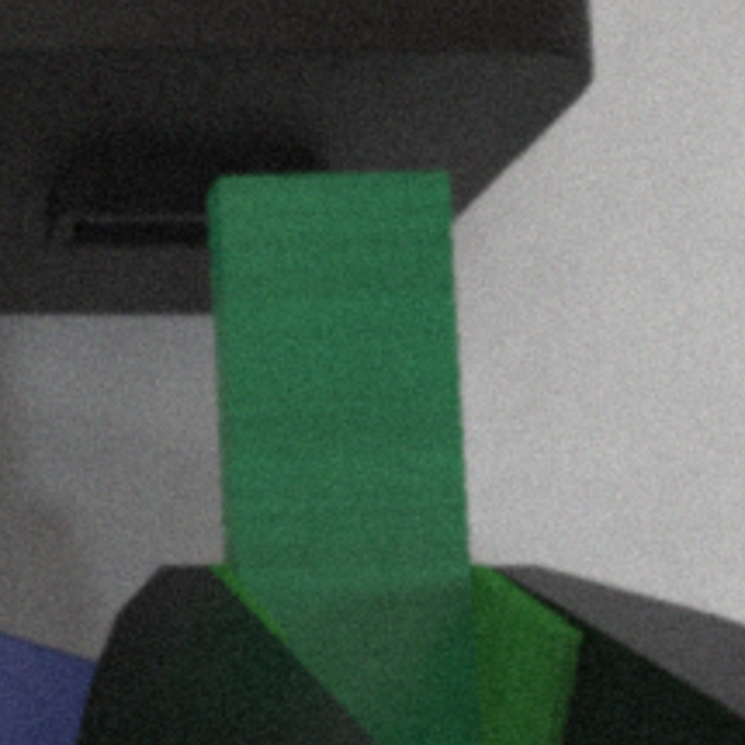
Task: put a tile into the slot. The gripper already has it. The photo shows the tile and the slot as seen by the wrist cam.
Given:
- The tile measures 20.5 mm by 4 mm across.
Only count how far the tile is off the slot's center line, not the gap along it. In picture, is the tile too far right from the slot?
Yes

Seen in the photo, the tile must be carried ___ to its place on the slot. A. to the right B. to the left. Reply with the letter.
B

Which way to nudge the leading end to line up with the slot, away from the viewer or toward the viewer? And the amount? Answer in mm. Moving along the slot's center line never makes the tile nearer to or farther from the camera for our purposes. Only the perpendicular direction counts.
13 mm away

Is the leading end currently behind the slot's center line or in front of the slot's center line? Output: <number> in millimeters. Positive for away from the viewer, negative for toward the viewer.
-13

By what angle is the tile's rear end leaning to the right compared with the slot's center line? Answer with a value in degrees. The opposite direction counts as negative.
1

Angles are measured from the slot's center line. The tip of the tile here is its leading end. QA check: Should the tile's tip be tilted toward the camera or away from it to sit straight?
The tip should be tilted 3° away from the camera.

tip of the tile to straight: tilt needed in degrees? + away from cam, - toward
+3°

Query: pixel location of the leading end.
x=326, y=181

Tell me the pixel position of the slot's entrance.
x=183, y=235

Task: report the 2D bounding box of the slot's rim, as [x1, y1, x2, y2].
[69, 223, 301, 246]

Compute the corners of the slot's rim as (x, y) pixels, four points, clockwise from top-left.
x=78, y=223, x=301, y=223, x=284, y=246, x=69, y=246

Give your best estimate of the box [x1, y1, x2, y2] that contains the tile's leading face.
[207, 169, 449, 192]

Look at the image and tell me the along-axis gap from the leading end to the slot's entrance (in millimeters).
2

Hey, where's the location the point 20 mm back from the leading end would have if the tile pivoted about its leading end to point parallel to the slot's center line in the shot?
x=335, y=396
